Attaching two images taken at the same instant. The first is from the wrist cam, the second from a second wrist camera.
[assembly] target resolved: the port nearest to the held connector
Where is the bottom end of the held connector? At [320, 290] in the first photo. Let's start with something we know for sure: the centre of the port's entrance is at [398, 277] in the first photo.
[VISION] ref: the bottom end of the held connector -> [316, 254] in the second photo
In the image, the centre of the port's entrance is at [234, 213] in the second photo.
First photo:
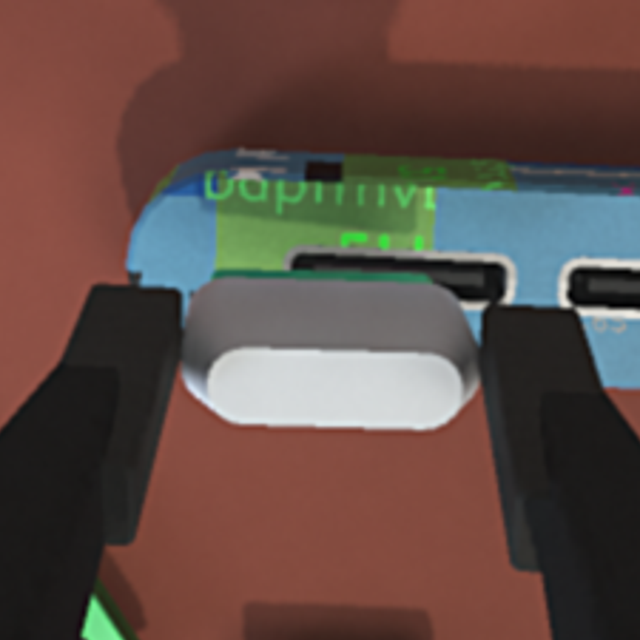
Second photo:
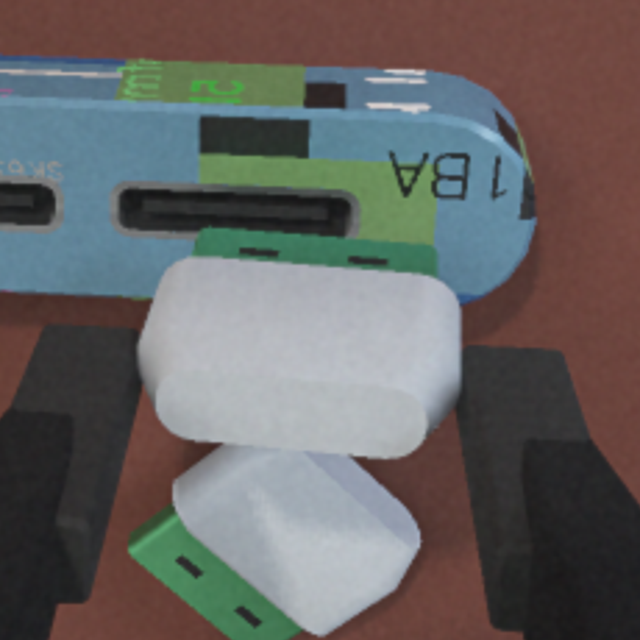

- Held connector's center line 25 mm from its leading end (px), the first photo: [333, 378]
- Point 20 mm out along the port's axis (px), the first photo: [404, 339]
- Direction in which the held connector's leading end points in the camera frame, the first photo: [0.01, -0.23, 0.97]
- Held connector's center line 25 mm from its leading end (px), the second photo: [292, 397]
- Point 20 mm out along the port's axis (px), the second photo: [220, 315]
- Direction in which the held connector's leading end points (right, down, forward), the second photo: [0.15, -0.45, 0.88]
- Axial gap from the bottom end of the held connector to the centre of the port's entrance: 7 mm
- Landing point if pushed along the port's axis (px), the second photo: [317, 220]
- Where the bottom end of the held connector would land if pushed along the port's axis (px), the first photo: [321, 270]
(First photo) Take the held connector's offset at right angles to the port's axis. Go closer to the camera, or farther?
Farther.
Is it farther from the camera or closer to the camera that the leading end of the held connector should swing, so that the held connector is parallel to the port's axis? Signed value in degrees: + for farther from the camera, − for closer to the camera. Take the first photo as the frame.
0.5
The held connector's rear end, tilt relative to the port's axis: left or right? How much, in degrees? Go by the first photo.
Right, 3.9°
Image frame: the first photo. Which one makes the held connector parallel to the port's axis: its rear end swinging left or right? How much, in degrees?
Left, 3.9°
